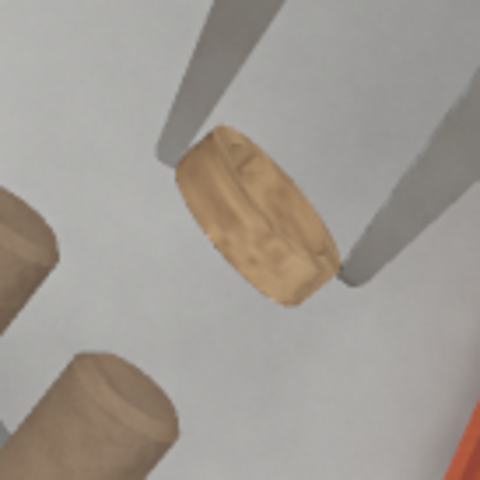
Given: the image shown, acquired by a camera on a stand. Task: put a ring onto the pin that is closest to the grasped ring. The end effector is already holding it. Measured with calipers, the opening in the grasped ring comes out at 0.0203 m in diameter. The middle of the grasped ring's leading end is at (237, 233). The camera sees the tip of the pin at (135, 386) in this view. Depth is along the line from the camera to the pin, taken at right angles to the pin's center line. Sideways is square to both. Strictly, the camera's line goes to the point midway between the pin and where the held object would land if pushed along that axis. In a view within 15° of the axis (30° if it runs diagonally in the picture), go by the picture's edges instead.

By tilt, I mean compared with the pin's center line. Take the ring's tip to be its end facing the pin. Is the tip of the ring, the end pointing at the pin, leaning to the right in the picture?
No
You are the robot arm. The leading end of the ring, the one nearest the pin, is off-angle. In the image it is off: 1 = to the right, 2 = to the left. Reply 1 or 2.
2
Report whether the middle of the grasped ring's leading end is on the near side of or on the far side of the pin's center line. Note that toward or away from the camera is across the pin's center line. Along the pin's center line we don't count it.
far side
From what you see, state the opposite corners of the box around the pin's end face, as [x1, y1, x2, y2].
[92, 351, 177, 422]
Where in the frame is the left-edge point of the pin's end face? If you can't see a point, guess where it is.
(94, 353)
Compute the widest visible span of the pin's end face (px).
105 px
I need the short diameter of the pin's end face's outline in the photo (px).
34 px
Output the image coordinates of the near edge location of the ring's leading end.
(220, 254)
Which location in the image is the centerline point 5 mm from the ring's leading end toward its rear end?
(263, 211)
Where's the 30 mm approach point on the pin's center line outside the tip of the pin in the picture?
(264, 228)
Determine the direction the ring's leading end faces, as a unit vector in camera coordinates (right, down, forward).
[-0.69, 0.57, 0.43]
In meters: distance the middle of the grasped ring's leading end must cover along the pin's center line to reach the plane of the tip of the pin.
0.0258 m
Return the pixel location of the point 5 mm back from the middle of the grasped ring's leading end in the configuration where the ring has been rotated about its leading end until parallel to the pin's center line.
(259, 206)
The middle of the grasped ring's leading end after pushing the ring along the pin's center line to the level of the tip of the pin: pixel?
(127, 368)
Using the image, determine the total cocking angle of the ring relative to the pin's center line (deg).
11°
